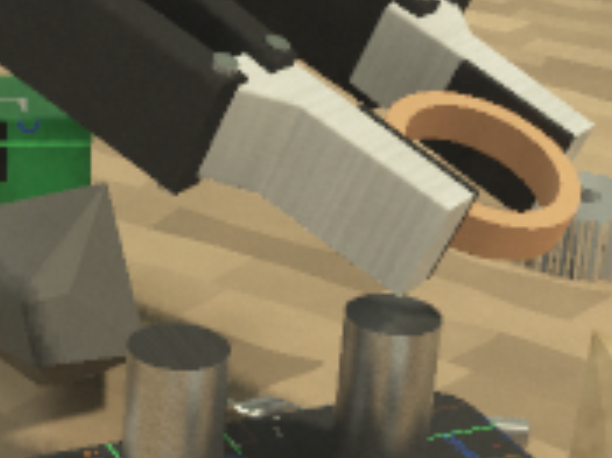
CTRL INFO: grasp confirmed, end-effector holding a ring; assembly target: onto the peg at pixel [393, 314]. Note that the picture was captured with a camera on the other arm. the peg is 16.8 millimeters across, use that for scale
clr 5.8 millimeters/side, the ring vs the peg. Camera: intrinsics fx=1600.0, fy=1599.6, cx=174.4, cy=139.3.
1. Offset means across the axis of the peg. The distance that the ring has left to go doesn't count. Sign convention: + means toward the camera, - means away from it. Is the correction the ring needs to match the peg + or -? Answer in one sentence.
The correction is +.
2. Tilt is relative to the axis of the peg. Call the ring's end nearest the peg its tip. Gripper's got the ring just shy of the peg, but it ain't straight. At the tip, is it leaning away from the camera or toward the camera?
Away
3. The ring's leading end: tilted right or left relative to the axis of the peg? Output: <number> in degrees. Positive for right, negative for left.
-16
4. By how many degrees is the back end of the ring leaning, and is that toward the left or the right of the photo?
16°, toward the right.
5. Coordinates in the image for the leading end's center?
(465, 190)
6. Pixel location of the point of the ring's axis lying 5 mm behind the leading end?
(476, 169)
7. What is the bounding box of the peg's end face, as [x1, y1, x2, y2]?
[344, 293, 442, 336]
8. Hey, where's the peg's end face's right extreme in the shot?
(442, 320)
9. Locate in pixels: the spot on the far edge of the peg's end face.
(396, 294)
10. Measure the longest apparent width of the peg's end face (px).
99
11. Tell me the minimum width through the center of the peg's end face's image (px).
42
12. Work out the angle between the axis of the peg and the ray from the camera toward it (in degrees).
65
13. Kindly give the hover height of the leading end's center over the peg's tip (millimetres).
18.5
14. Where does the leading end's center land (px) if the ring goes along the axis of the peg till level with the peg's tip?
(453, 286)
